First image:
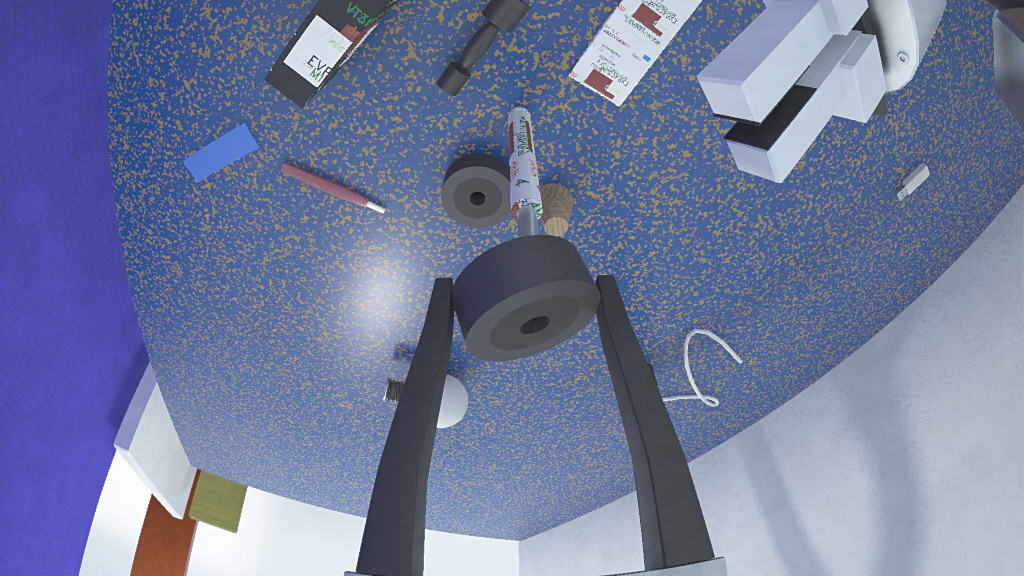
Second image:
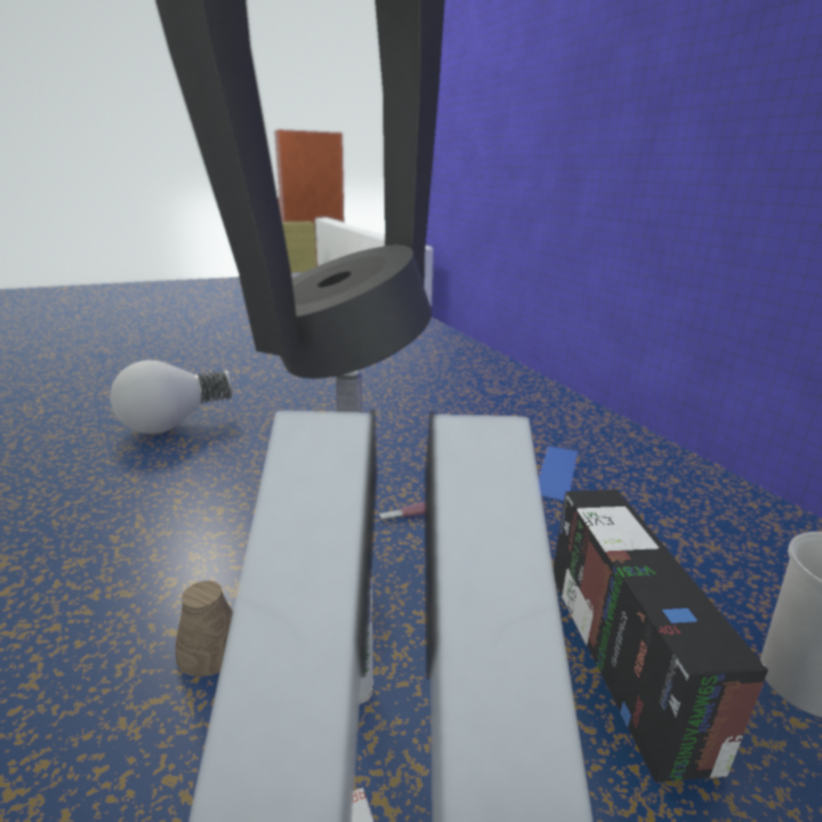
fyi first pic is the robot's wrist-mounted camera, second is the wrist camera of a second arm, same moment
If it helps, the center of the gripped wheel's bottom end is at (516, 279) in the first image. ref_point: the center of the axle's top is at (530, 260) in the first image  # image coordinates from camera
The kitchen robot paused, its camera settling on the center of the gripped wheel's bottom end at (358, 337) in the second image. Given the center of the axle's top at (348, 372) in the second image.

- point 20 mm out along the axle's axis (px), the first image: (533, 299)
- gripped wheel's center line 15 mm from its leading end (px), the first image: (530, 314)
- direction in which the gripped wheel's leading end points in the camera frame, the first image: [-0.32, -0.79, 0.52]
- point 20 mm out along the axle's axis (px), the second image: (347, 308)
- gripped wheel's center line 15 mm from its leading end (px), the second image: (340, 293)
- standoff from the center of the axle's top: 9.9 mm
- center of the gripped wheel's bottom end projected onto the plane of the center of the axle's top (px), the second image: (359, 367)
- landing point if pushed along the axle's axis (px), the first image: (515, 261)

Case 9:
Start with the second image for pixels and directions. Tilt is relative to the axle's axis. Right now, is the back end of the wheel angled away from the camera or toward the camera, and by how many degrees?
Toward the camera, 6 degrees

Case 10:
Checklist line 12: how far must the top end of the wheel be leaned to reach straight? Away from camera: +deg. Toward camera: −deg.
6°

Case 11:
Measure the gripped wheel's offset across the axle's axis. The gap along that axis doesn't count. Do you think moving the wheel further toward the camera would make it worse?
No

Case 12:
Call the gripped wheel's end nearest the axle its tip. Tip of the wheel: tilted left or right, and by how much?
Right by 20°

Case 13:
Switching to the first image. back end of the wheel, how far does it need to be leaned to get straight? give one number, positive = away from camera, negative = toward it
-13°
